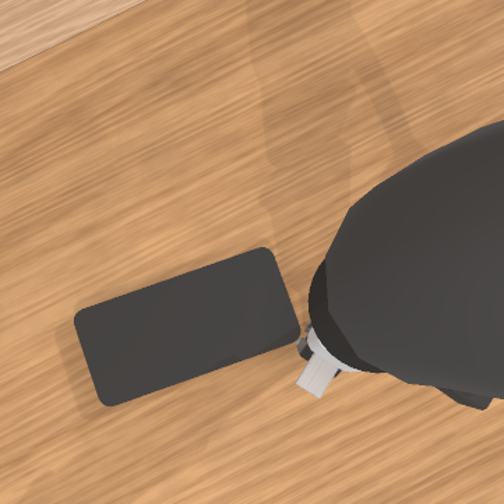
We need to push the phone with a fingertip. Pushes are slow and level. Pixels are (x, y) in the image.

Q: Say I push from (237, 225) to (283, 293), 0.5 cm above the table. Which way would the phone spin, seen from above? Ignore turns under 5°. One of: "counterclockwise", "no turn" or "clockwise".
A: clockwise
